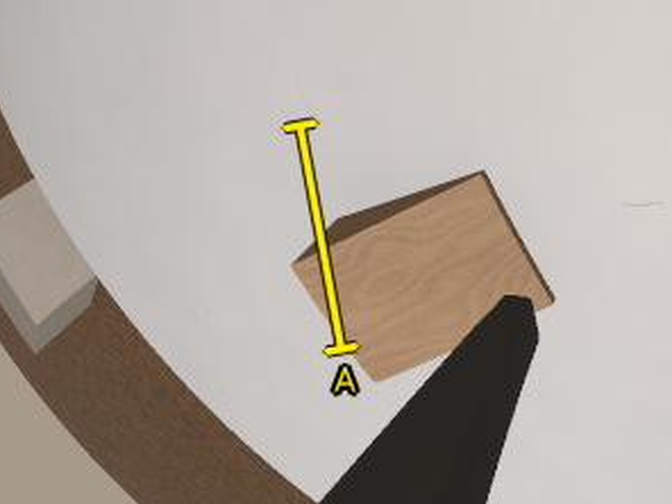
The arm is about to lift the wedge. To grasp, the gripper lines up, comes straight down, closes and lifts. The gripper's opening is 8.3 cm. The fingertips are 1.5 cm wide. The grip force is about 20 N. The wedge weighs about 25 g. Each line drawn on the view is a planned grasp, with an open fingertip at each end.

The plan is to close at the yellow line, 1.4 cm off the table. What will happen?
It slips out as the fingers close.
